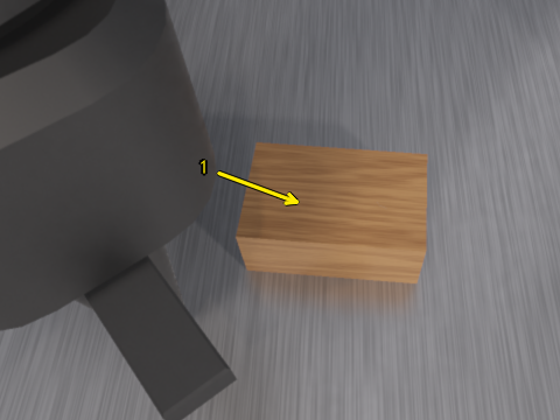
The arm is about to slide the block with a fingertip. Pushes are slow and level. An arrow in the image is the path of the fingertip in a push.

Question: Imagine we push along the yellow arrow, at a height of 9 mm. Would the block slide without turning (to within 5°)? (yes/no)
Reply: yes
